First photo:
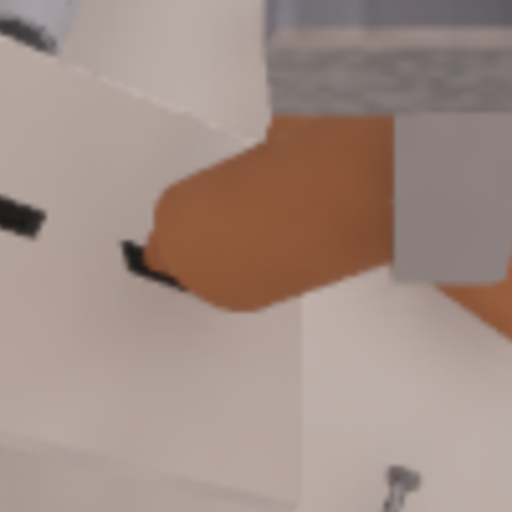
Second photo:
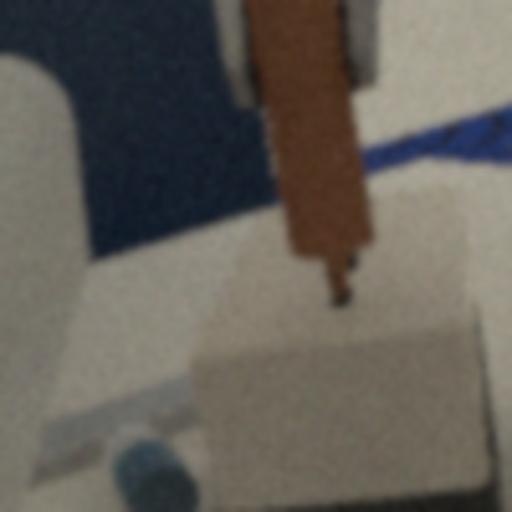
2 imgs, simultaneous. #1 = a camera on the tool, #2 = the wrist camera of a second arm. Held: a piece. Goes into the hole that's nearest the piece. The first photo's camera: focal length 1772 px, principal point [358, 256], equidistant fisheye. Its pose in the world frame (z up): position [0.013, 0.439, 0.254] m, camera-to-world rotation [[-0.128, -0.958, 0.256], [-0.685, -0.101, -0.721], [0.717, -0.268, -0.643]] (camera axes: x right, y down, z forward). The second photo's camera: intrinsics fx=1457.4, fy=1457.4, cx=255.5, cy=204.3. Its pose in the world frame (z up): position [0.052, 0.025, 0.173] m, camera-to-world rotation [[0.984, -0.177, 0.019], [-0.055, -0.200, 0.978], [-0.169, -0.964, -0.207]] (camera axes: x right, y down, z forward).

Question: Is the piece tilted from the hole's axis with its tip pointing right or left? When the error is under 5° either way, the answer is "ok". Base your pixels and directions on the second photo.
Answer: ok
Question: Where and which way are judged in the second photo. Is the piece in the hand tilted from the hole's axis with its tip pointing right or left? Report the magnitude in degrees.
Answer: 0°
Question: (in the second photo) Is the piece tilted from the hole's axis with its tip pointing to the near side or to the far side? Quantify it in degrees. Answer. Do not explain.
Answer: 0°
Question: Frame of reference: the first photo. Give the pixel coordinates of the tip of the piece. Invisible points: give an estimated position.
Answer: [168, 266]
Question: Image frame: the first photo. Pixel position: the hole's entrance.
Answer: [163, 268]
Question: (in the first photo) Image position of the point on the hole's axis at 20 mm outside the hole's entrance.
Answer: [273, 223]
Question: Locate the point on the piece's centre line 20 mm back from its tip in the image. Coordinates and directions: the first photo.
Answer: [279, 221]
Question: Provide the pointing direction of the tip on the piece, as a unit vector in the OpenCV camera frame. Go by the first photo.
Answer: [-0.72, 0.26, 0.64]
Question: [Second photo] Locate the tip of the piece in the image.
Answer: [341, 293]
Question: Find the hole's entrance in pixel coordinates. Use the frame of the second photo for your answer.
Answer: [341, 297]
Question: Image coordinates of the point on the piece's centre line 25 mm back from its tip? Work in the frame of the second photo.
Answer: [320, 168]
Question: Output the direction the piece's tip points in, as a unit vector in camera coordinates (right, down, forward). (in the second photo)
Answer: [0.17, 0.96, 0.21]
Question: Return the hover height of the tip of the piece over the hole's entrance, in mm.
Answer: 0.8
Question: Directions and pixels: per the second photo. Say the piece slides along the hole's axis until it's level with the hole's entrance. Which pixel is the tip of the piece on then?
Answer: [342, 297]
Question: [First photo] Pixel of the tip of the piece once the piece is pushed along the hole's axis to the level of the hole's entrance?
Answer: [164, 268]
